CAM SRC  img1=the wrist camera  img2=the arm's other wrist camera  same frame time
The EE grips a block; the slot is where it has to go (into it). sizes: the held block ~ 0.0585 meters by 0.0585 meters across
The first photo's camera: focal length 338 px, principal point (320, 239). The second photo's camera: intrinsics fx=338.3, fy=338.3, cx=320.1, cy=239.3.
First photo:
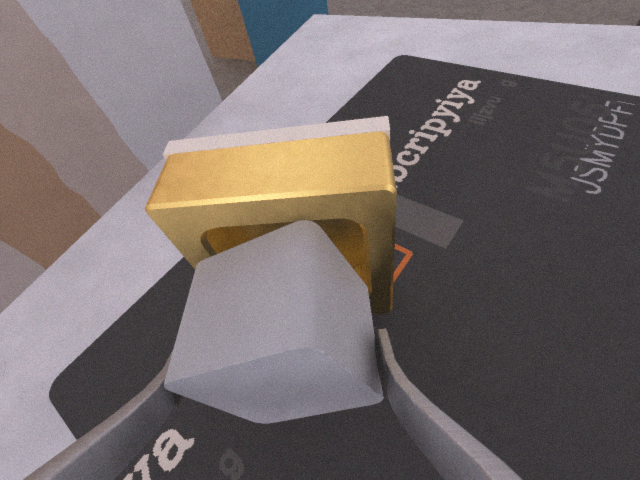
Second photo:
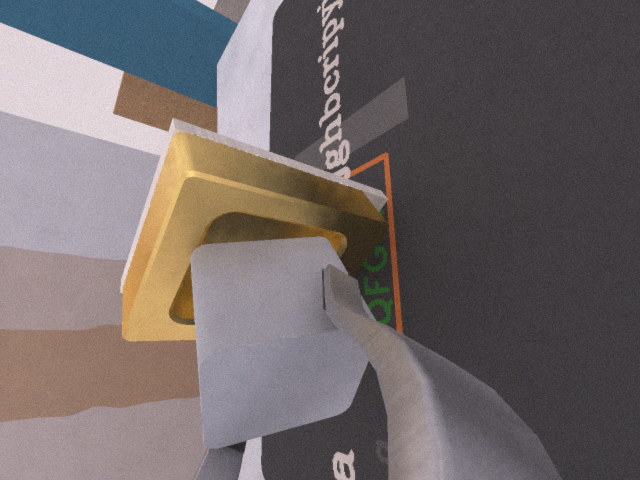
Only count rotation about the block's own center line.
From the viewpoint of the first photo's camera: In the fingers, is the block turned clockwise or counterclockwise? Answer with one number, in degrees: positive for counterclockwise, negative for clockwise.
26

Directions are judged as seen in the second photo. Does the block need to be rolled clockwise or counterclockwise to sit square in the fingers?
clockwise

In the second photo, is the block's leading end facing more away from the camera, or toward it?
away
